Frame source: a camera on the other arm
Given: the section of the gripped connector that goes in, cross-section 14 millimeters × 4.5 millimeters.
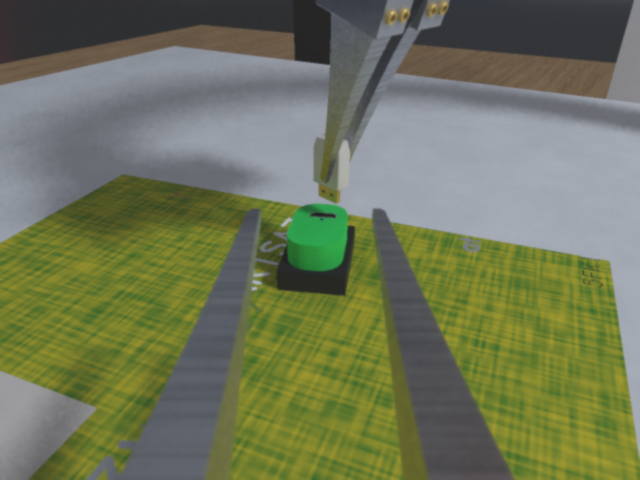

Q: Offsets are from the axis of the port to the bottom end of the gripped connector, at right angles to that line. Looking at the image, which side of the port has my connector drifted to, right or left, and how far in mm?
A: Right, 3.9 mm
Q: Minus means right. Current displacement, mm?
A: -3.9 mm
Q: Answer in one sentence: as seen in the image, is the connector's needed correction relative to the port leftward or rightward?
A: Its needed correction is leftward.
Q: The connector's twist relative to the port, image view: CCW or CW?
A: CW
